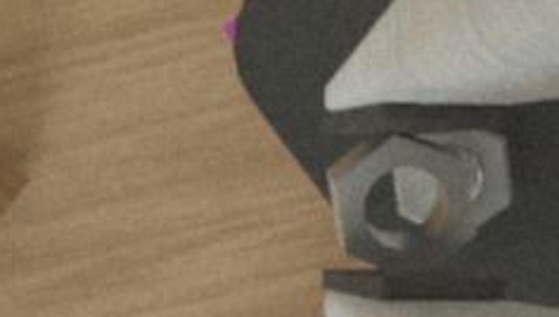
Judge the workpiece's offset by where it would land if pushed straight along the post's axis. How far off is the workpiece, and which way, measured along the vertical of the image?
0.8 mm toward the top
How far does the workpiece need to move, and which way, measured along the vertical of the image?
0.8 mm toward the bottom
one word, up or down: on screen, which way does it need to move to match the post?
down
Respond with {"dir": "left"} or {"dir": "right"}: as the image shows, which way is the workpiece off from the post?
{"dir": "left"}
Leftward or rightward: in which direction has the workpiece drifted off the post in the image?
Leftward
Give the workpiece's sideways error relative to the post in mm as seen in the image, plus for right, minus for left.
-2.6 mm
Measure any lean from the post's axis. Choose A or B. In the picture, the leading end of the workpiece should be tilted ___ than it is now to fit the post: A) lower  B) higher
A
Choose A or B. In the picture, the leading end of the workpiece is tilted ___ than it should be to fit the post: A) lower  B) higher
B
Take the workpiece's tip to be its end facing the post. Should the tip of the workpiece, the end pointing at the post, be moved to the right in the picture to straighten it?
Yes
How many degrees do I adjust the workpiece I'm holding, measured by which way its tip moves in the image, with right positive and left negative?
17°
